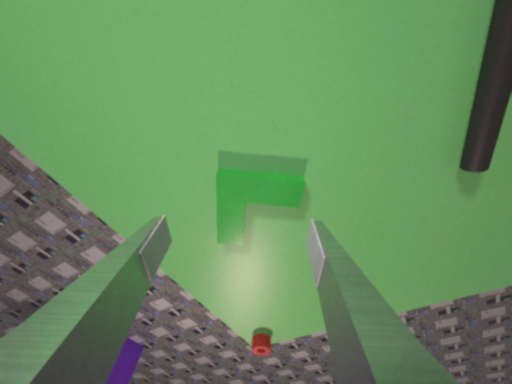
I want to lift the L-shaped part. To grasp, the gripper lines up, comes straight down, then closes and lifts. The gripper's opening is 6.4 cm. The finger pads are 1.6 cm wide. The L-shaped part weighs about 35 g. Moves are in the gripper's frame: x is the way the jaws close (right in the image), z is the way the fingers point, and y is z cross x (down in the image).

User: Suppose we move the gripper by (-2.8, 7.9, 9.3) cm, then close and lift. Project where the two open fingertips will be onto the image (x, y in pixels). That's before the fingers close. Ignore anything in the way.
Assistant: (192, 226) and (254, 228)

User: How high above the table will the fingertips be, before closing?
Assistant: 0.3 cm

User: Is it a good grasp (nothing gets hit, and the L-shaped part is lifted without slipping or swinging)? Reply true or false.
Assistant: true

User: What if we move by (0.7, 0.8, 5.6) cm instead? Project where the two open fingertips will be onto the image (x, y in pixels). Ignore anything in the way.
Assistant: (211, 185) and (302, 187)

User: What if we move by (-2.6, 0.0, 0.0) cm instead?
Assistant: (112, 227) and (250, 230)
